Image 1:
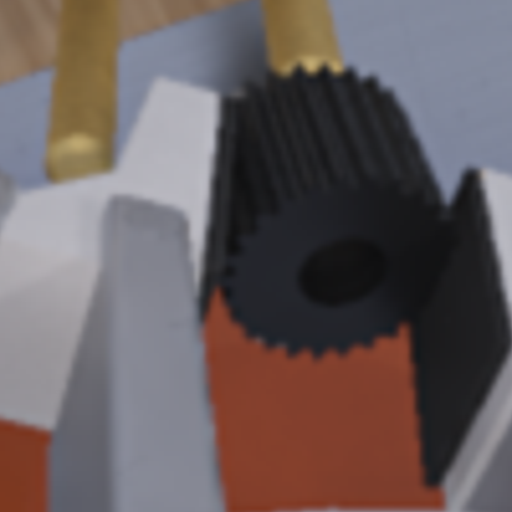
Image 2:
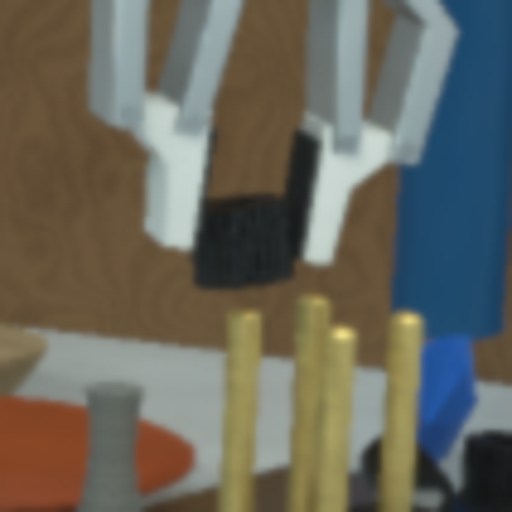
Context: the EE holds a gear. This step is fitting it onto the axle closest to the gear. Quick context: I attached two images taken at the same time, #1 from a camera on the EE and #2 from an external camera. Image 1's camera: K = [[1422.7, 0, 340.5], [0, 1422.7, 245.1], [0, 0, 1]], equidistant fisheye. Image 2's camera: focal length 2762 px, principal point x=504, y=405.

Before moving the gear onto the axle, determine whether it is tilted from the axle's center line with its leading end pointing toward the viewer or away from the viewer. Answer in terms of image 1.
toward

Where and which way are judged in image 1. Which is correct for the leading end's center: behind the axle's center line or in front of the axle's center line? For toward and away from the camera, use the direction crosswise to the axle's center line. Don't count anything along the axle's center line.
behind

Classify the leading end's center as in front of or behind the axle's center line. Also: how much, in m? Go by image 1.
behind, 0.0030 m

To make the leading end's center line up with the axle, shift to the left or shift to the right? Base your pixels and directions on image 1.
right

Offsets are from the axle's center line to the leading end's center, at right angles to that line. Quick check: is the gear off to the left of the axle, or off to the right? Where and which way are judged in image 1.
It's off to the left.
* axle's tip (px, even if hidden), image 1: x=312, y=94
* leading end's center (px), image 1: x=302, y=154
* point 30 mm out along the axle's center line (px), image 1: x=344, y=263
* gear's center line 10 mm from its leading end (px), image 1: x=322, y=214
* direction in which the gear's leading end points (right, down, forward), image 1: [-0.23, -0.66, 0.72]
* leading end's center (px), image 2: x=244, y=280
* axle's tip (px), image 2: x=245, y=310
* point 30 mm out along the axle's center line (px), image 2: x=251, y=185
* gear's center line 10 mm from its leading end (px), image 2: x=240, y=239
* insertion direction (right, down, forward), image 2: [-0.07, 0.97, 0.22]
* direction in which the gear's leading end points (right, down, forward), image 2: [0.08, 0.97, 0.23]
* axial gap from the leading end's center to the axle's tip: 0.0067 m
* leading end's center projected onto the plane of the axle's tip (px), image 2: x=243, y=307
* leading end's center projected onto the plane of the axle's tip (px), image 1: x=296, y=120

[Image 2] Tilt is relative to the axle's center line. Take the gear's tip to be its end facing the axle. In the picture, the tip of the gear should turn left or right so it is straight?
left

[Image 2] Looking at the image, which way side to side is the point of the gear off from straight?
Right
